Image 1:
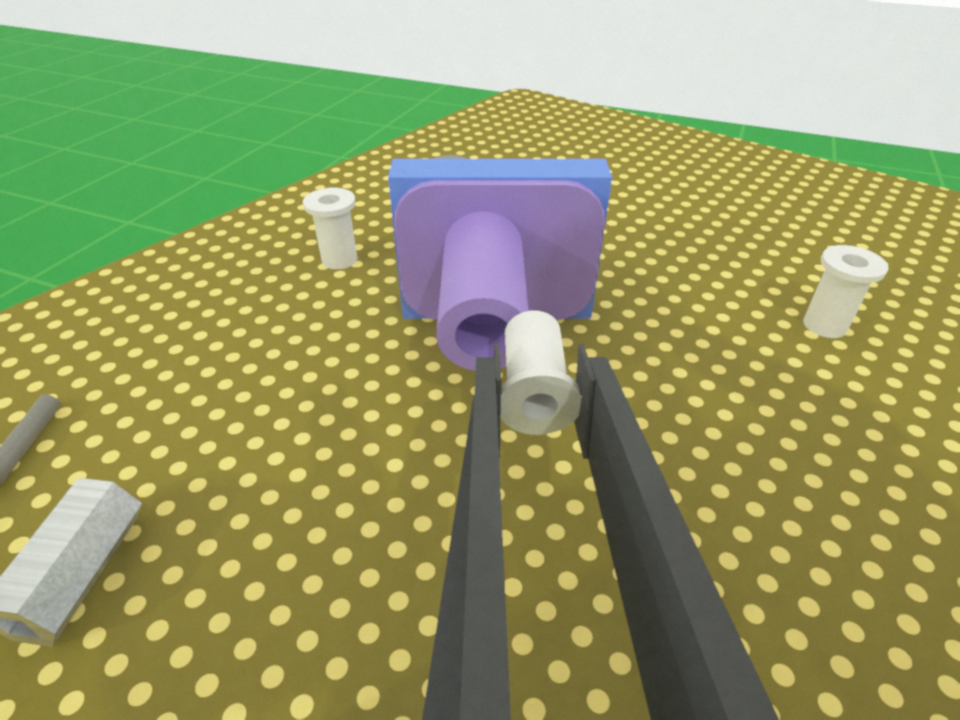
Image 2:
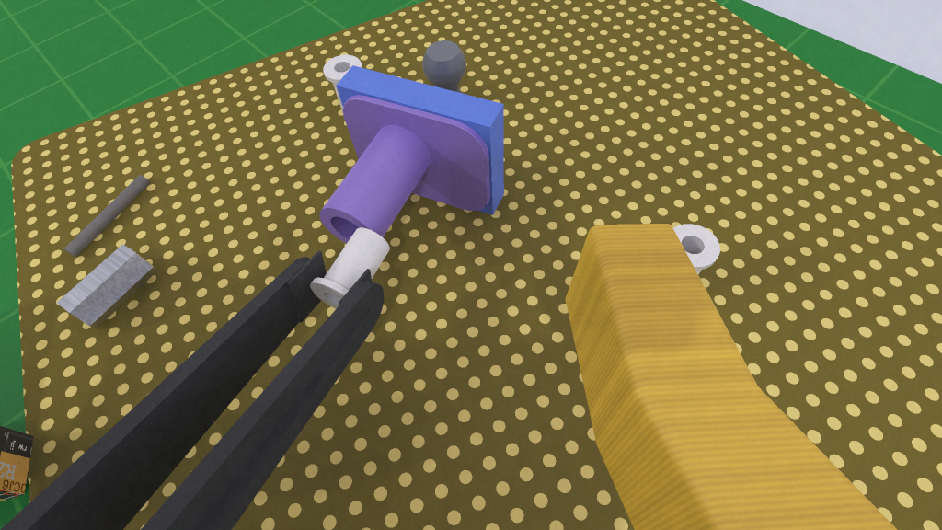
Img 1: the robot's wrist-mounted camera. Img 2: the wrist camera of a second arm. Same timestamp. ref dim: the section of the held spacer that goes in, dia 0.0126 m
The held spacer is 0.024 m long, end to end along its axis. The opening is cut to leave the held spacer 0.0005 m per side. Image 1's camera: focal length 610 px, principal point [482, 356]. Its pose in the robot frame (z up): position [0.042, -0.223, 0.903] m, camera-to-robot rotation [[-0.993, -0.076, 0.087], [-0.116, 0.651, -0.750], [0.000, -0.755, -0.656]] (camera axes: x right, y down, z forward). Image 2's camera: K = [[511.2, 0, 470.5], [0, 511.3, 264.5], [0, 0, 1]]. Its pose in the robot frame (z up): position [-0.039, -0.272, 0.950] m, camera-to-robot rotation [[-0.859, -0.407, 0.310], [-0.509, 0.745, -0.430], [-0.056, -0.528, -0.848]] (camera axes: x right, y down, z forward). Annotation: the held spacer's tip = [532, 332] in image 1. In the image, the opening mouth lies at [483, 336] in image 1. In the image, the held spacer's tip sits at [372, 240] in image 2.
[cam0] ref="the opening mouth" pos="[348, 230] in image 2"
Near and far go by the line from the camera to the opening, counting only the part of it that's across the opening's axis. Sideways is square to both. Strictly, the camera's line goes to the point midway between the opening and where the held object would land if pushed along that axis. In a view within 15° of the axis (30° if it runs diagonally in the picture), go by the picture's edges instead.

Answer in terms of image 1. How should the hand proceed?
Shift the held spacer 11 mm to the left and 2 mm away from the viewer. Then guide it straight in.
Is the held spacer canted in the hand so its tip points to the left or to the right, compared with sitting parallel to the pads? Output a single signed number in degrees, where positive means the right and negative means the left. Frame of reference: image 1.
0
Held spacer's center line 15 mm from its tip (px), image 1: [536, 377]
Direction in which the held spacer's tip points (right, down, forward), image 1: [0.00, -0.66, 0.76]
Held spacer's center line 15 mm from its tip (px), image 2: [348, 277]
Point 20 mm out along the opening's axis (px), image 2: [316, 277]
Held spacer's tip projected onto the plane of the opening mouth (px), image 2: [375, 236]
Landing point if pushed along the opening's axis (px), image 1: [532, 327]
